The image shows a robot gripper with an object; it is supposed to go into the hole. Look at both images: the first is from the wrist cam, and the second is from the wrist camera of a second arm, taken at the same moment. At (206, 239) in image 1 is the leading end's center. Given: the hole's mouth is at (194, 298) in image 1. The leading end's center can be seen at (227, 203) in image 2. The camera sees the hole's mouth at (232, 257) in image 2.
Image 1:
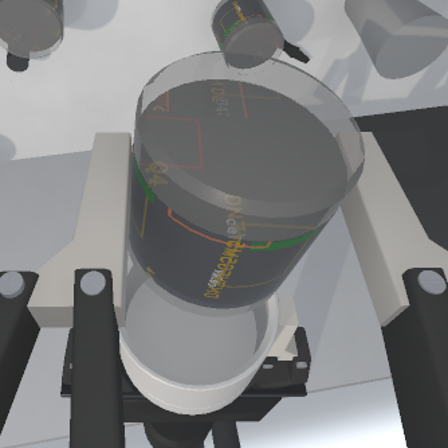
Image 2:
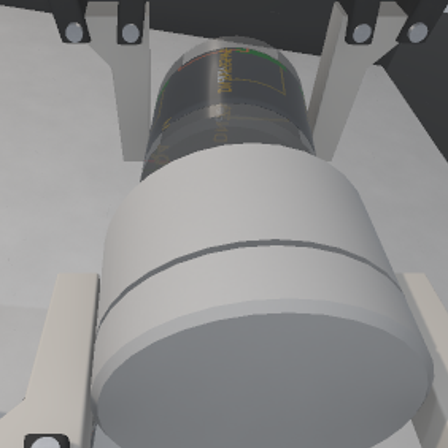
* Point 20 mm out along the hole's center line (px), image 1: (198, 273)
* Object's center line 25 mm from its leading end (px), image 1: (224, 192)
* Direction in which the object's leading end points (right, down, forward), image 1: [-0.10, 0.63, 0.77]
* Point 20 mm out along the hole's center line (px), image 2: (224, 204)
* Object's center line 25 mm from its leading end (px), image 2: (227, 154)
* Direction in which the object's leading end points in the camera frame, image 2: [-0.10, 0.75, -0.65]
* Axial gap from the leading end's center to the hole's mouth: 29.5 mm
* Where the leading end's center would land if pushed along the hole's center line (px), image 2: (239, 277)
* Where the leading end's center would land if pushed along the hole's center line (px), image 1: (200, 280)
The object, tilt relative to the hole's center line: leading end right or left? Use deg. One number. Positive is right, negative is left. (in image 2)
-5.7
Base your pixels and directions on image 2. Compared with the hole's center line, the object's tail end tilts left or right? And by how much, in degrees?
5.7° right
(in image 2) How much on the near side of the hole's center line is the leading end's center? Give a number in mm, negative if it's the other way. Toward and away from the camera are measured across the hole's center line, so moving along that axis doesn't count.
-7.2
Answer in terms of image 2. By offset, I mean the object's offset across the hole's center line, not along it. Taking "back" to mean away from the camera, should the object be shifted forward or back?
forward
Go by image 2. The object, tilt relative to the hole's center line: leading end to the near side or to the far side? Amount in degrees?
1.5° to the near side
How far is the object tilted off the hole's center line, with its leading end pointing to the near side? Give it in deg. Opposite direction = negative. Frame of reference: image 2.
1.5
